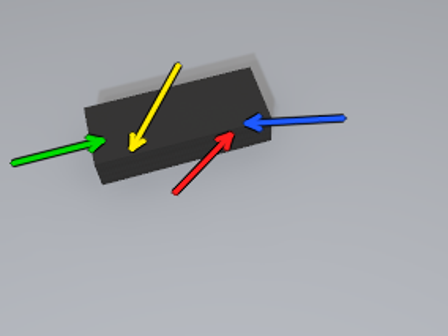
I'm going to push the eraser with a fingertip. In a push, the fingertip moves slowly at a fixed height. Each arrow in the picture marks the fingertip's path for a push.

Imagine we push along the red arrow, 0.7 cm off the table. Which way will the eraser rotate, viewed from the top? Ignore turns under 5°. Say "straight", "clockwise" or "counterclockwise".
counterclockwise
